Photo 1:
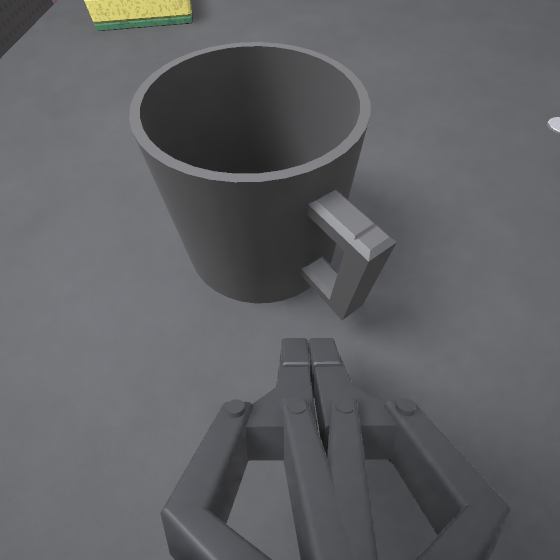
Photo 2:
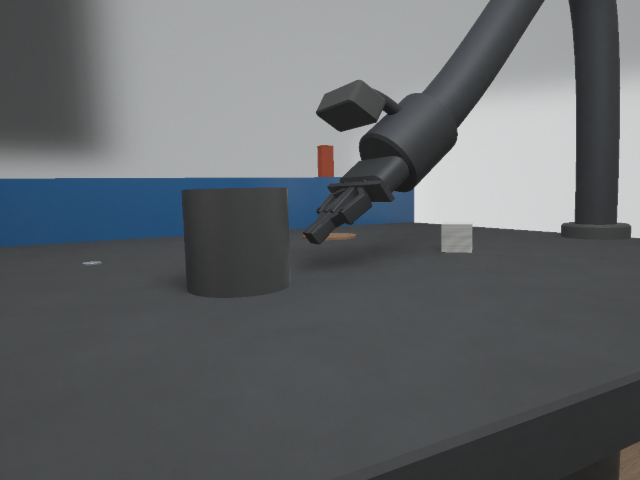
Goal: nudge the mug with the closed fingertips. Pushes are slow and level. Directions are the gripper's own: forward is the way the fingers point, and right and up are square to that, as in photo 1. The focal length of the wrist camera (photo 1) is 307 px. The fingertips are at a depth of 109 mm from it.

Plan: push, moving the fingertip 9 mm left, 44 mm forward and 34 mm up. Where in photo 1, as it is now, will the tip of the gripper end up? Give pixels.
(281, 232)

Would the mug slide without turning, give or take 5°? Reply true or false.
true

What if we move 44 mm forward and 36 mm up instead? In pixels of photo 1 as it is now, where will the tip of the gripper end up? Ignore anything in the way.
(301, 227)

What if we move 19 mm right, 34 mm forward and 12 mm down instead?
(340, 332)

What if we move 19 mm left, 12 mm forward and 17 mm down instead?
(258, 371)

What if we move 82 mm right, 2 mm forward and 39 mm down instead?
(503, 428)

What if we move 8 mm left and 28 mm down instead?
(284, 414)

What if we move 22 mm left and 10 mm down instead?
(247, 377)

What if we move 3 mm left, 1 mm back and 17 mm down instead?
(298, 394)
